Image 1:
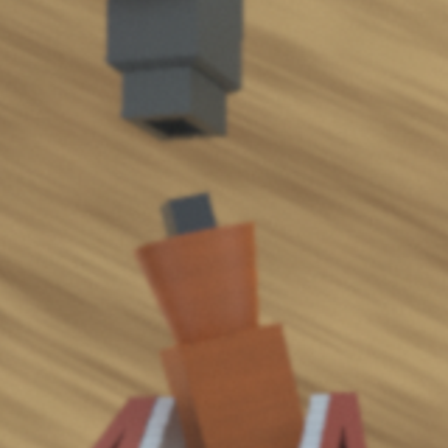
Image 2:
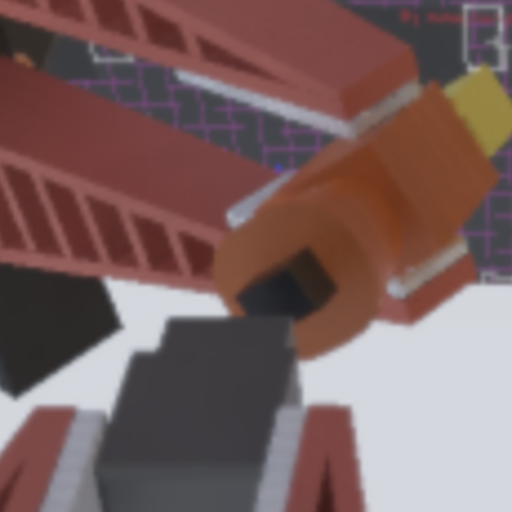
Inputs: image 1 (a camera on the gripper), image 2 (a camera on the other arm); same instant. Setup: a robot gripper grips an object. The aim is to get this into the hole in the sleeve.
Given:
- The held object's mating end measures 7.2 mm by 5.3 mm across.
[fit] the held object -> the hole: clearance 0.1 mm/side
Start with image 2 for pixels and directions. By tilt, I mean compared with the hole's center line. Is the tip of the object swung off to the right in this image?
No.
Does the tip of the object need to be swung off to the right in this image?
Yes.
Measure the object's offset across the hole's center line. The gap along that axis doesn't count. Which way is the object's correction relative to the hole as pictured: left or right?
Left
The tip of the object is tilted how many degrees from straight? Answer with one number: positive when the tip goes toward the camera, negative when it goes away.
+5°
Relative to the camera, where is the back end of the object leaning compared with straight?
Away from the camera
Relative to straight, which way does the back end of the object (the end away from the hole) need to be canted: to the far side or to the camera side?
Camera side
